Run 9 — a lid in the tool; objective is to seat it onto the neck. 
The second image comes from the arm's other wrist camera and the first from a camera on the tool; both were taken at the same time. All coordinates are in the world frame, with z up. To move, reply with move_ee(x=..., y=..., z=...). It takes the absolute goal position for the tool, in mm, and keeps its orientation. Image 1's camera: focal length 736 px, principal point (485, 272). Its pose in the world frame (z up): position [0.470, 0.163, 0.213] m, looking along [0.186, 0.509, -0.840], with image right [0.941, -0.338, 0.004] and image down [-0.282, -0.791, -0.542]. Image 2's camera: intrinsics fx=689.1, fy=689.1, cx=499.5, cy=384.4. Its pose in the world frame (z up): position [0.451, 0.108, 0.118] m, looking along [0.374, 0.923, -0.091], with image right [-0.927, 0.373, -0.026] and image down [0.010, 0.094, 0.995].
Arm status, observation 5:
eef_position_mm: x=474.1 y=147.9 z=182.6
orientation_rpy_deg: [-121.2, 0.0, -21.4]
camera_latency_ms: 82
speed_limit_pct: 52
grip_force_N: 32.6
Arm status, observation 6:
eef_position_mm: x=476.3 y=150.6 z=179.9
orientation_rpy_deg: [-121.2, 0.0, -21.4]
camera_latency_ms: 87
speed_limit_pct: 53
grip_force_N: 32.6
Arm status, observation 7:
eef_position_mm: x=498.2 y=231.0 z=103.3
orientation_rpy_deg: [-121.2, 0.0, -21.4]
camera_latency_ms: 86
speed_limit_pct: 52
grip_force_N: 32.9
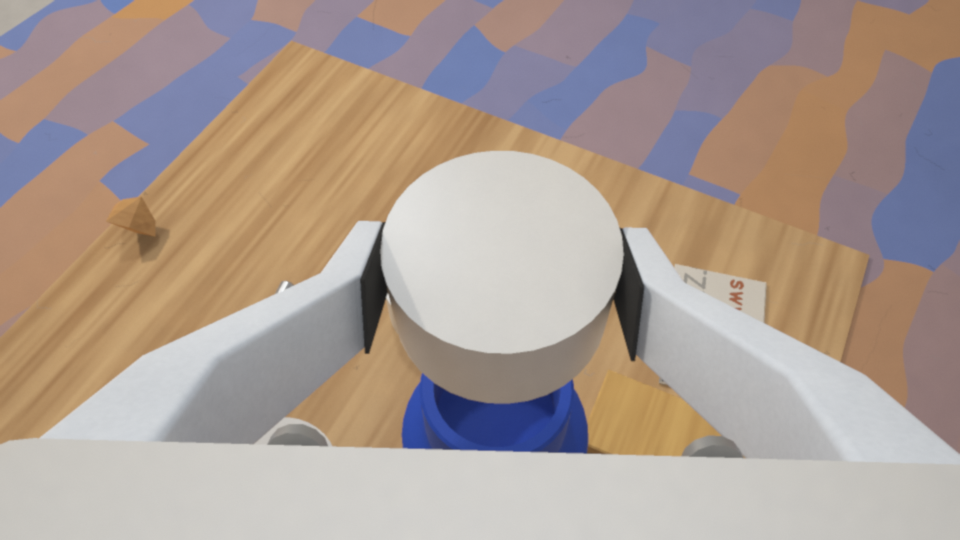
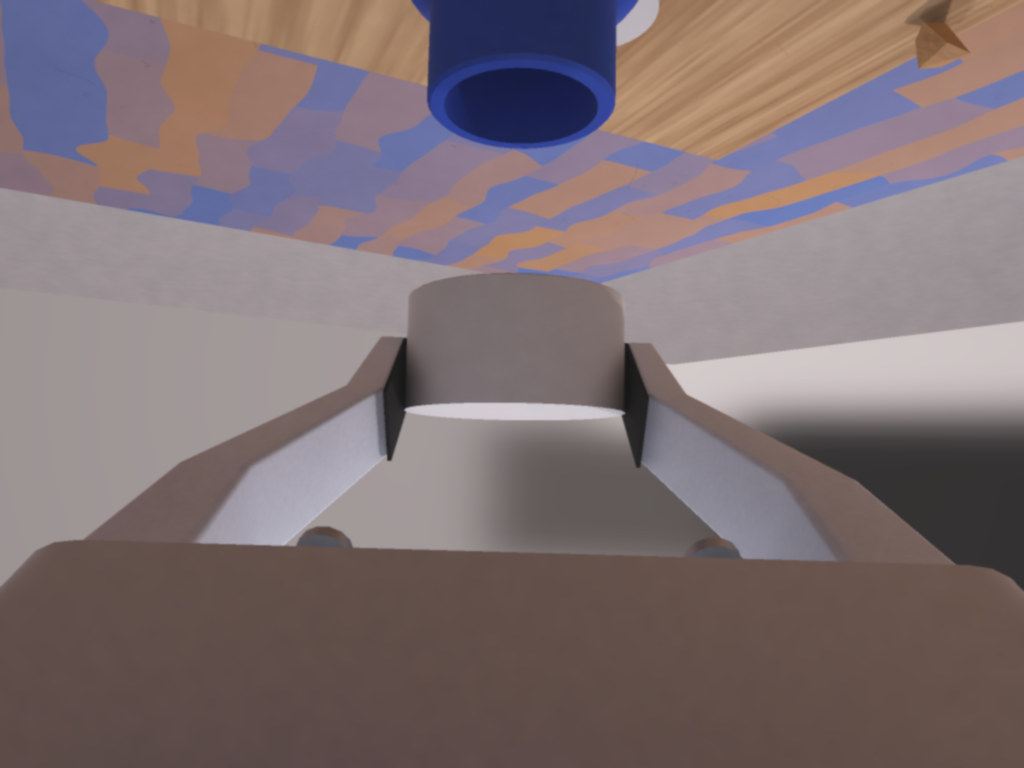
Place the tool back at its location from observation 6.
move_ee(x=476.3, y=150.6, z=179.9)
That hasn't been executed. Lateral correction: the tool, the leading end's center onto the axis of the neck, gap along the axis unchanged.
move_ee(x=498.2, y=231.2, z=103.3)
